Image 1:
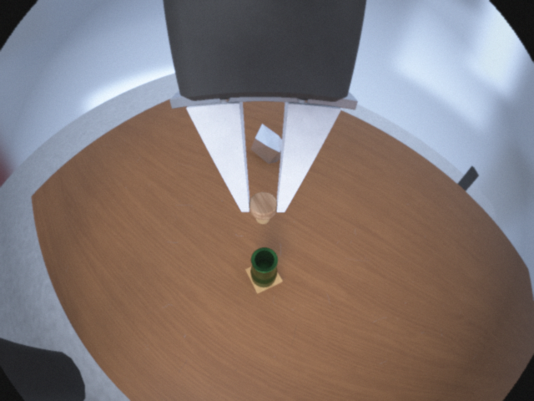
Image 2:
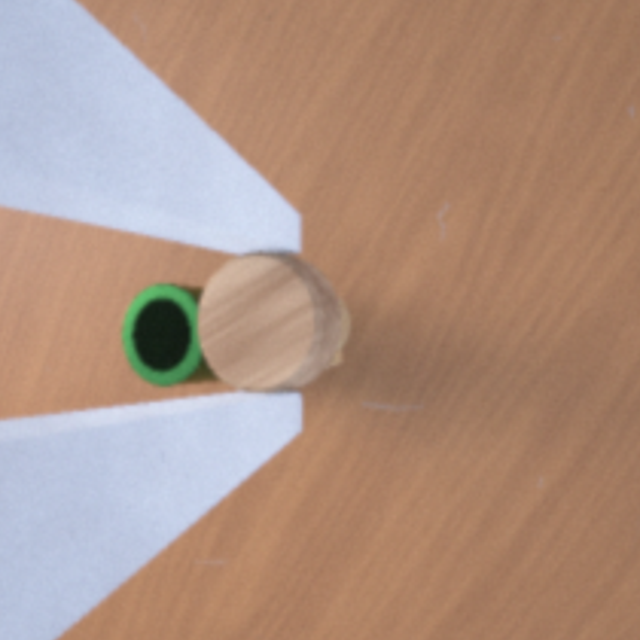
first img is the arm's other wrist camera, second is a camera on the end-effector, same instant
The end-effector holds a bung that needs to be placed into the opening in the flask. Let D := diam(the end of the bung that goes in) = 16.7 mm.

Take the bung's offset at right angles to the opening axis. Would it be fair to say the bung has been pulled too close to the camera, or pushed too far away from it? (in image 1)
pushed
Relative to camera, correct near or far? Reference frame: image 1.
Near
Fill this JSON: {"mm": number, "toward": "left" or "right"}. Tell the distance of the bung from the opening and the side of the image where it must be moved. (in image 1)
{"mm": 2.3, "toward": "right"}
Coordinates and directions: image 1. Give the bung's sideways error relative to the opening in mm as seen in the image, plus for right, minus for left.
-2.3 mm
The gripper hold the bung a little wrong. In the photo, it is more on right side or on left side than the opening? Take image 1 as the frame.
Left side
